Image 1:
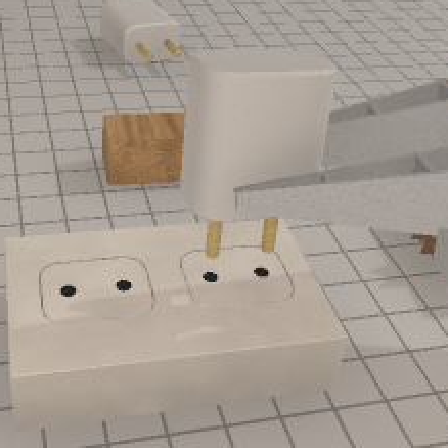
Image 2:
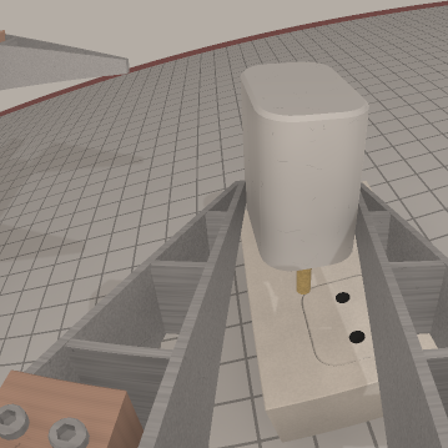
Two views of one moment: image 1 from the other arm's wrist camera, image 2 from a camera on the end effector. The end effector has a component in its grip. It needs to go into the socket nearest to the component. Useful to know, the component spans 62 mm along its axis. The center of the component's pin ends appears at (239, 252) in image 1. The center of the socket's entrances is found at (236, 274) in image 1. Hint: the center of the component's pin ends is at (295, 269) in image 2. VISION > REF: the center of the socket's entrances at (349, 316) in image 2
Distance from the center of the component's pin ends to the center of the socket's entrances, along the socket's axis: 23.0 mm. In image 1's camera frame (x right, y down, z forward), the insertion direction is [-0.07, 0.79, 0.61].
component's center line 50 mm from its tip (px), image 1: (258, 100)
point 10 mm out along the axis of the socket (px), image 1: (239, 253)
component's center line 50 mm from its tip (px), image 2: (298, 127)
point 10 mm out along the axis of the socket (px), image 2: (347, 298)
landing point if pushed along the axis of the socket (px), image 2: (306, 314)
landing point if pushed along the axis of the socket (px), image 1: (231, 304)
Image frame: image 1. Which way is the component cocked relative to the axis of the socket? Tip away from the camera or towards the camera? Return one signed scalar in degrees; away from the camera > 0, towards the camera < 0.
-11
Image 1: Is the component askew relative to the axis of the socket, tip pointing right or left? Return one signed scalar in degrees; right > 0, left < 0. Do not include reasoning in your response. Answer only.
2
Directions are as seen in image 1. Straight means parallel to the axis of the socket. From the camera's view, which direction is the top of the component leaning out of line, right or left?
Left
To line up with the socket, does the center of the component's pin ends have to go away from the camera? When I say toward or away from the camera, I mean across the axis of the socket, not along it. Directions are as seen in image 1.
yes
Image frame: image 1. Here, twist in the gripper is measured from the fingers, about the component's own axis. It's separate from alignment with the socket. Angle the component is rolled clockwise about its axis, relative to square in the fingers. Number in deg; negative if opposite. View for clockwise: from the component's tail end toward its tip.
-15
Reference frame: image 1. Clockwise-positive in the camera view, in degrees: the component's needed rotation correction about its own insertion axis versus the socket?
4°
